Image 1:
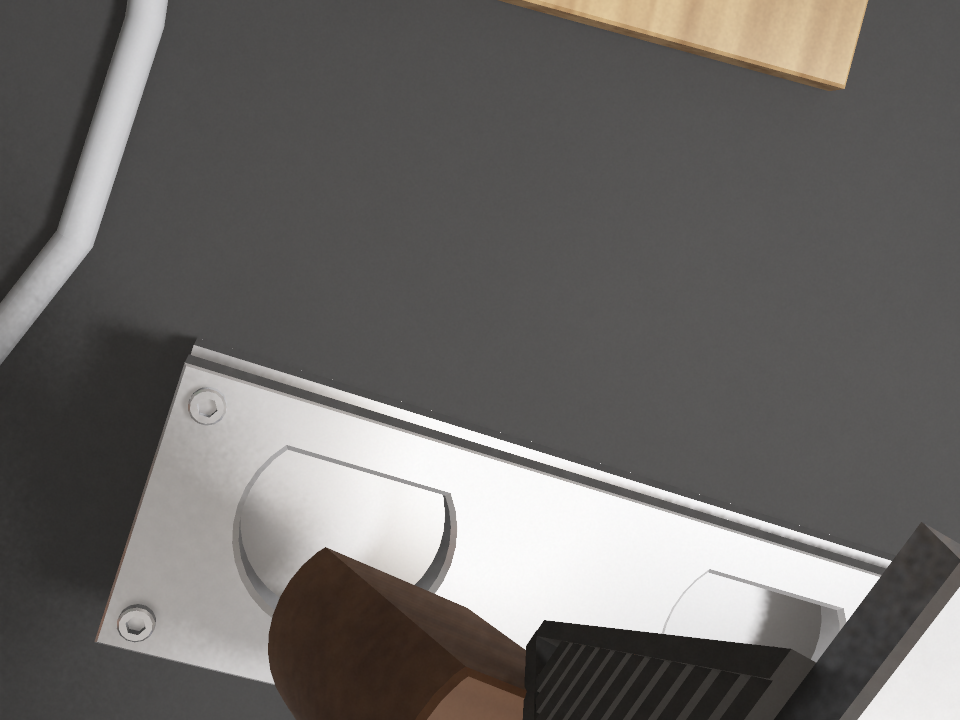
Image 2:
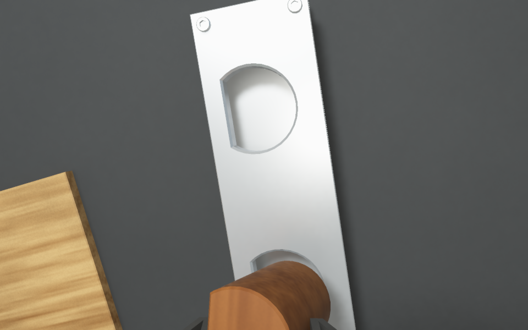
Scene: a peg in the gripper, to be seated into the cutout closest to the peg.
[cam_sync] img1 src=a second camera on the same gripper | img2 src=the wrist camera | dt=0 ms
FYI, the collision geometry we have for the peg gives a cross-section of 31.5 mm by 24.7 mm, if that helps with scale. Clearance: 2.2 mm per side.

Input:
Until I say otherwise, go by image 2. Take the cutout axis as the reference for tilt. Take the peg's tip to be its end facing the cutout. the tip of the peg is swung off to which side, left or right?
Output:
right

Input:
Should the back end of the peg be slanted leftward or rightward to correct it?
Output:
It should be slanted rightward.

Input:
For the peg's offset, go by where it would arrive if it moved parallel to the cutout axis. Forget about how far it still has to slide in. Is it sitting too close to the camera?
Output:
Yes

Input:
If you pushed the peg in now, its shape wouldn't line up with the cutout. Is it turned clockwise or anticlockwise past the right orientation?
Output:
It's turned clockwise past it.

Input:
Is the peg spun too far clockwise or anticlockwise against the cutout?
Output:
clockwise

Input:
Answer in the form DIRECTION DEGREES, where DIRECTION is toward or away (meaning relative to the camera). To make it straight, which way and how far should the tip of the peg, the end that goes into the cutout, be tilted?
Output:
toward 8

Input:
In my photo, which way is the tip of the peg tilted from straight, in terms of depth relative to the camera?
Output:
Away from the camera

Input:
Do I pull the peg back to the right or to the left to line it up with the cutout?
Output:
left

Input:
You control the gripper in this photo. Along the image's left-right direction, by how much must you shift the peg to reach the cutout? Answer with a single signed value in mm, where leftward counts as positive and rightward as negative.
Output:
+4.1 mm

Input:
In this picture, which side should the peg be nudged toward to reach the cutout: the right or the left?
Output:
It should be nudged toward the left.
